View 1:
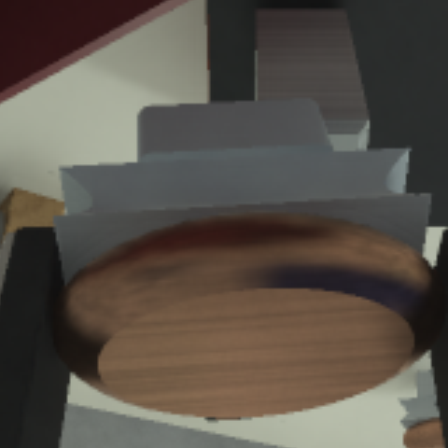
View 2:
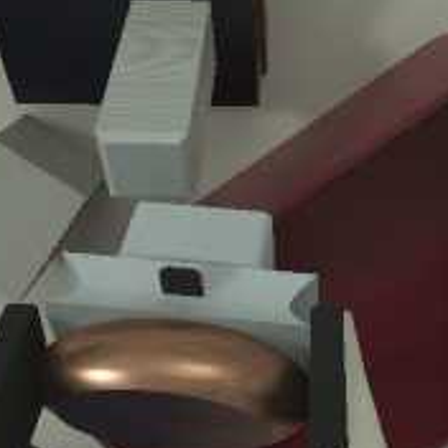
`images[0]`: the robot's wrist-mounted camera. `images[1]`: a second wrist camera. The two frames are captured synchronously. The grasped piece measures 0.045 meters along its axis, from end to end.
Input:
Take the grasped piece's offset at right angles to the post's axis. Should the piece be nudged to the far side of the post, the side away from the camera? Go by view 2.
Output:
No
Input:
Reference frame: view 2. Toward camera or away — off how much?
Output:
5.6 mm away from the camera.
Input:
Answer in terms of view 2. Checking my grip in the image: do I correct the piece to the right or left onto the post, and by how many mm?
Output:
Left, 17.1 mm
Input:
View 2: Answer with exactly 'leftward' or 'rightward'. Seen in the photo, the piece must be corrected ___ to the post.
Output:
leftward
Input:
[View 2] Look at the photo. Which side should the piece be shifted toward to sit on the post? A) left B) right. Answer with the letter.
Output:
A
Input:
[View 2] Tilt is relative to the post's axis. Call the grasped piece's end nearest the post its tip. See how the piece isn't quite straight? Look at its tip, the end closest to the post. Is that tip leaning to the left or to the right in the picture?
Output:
Right
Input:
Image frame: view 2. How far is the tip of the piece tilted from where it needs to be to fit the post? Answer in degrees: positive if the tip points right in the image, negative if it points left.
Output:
+6°
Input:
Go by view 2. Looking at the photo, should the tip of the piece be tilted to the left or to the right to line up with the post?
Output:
To the left.
